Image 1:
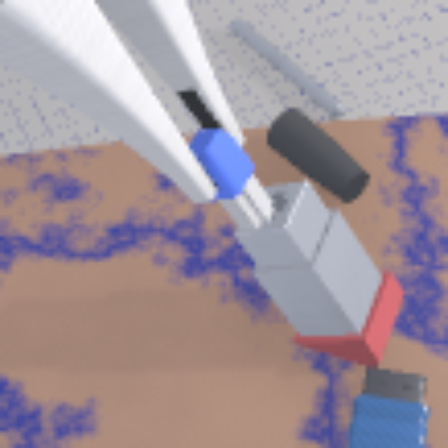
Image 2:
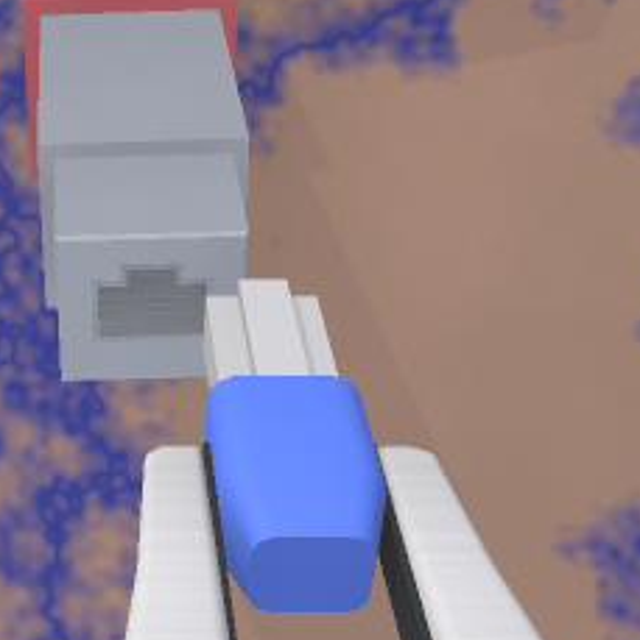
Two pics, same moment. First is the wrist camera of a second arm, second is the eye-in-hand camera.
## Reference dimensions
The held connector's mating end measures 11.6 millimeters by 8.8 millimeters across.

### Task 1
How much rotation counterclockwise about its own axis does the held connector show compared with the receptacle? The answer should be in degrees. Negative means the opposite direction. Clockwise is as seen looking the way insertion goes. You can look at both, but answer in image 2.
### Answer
-2
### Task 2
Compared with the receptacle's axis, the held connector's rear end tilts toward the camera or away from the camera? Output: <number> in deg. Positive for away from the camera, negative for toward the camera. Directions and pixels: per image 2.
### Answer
0
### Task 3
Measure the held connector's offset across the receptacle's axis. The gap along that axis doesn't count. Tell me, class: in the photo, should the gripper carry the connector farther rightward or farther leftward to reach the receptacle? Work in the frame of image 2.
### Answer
It should carry it farther leftward.
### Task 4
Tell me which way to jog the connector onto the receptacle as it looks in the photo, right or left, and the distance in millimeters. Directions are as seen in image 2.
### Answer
Left, 11.3 millimeters
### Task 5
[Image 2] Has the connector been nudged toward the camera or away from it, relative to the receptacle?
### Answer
Toward it
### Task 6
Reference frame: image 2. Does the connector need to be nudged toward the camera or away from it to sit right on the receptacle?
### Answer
Away from it
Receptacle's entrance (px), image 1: (270, 207)
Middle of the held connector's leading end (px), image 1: (257, 217)
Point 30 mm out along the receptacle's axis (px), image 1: (222, 139)
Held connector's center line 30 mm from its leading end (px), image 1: (206, 147)
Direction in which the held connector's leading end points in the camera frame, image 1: [0.52, 0.60, 0.61]
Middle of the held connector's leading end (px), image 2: (259, 320)
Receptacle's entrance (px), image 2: (152, 310)
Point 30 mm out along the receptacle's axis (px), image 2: (172, 521)
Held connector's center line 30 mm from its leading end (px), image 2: (305, 547)
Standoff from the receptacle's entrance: 6.5 mm
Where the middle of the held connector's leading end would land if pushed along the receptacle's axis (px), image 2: (251, 281)
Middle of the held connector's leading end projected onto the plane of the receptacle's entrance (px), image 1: (267, 231)
